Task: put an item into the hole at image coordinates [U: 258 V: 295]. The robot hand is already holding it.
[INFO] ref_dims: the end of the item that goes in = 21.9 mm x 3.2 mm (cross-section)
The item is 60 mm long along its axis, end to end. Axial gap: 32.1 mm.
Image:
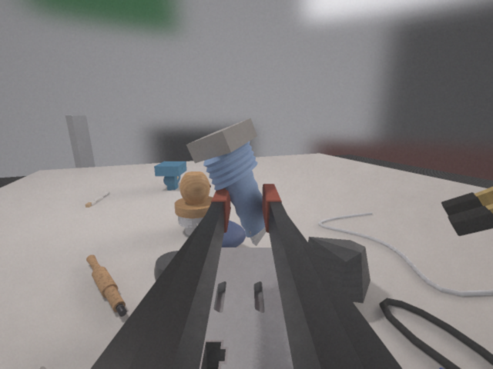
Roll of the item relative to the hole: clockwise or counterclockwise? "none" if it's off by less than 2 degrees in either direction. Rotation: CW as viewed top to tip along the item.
clockwise
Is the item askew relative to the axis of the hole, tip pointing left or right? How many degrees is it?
right, 21 degrees
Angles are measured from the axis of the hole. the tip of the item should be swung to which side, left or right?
left
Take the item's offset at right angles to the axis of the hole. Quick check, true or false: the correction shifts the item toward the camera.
True
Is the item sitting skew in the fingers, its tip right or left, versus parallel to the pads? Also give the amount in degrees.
right, 21 degrees
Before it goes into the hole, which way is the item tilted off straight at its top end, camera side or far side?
Camera side
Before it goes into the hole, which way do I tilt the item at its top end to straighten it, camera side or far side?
Far side
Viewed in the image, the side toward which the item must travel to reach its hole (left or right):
Left
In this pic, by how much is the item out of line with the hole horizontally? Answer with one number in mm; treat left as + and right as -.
-1.4 mm
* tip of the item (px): [262, 234]
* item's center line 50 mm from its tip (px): [227, 150]
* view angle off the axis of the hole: 49 degrees
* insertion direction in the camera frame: [0.00, 0.96, 0.27]
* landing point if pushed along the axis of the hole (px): [261, 283]
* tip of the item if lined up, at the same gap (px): [259, 243]
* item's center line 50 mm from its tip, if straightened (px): [264, 143]
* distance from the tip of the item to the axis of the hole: 10.5 mm
